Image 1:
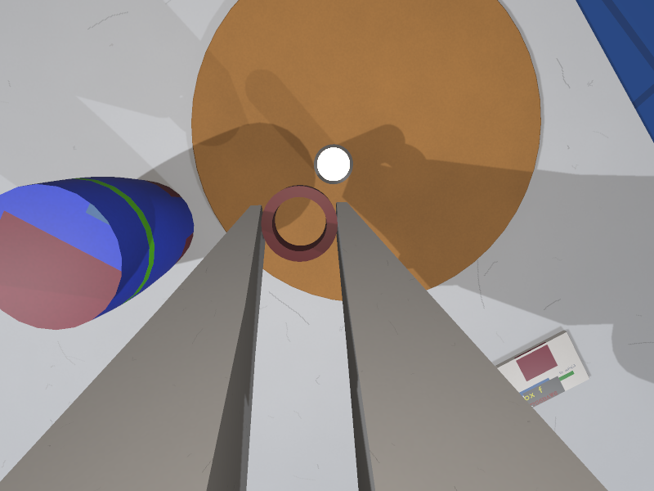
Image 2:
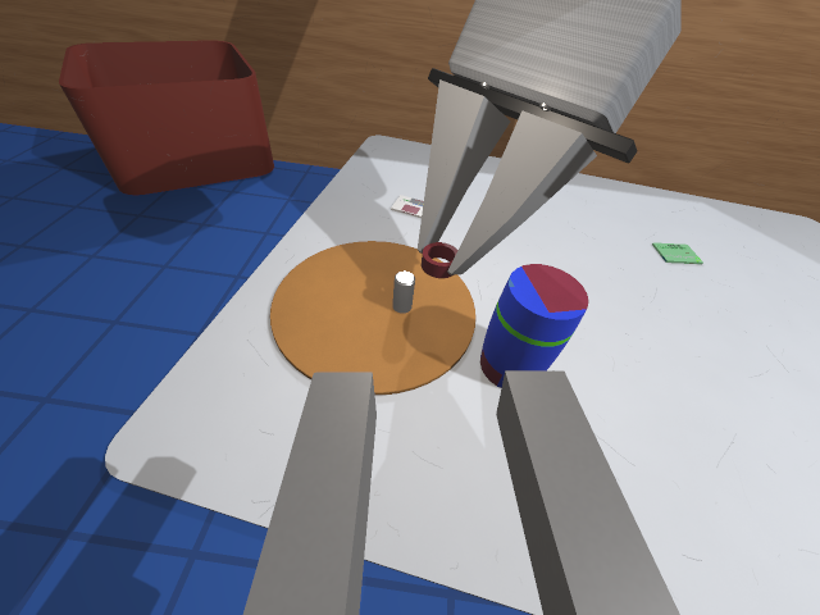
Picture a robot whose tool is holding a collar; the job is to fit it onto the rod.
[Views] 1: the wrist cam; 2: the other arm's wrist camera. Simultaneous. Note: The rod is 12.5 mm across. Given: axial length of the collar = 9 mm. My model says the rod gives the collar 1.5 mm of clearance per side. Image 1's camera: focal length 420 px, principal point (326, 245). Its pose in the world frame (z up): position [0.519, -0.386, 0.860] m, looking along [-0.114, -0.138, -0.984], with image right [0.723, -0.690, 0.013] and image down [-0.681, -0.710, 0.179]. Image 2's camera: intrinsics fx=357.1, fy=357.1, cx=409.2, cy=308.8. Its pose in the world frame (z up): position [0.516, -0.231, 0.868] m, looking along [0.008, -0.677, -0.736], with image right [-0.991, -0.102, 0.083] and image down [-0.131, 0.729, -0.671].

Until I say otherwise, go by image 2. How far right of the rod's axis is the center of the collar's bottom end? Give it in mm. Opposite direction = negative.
19.1
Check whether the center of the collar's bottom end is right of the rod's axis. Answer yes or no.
Yes
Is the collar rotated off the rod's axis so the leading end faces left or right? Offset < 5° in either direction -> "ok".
ok
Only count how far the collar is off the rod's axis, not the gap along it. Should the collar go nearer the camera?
Yes
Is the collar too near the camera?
No
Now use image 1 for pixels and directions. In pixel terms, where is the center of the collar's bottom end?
(300, 220)
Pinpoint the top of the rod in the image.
(333, 164)
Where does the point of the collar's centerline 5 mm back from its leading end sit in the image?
(299, 222)
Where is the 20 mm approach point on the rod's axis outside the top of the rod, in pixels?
(335, 163)
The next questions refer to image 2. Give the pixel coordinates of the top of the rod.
(405, 277)
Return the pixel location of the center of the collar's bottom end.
(439, 266)
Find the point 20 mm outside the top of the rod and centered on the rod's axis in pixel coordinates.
(407, 250)
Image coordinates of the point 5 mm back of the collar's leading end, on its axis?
(440, 259)
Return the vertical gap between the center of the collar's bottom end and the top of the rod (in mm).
7.1 mm
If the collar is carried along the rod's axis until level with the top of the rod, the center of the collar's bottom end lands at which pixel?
(437, 275)
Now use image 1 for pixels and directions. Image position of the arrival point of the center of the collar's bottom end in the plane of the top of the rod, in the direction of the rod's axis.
(301, 217)
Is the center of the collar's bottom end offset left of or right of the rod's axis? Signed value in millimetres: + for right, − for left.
-10.3
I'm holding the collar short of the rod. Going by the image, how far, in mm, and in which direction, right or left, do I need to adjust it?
10.3 mm, right
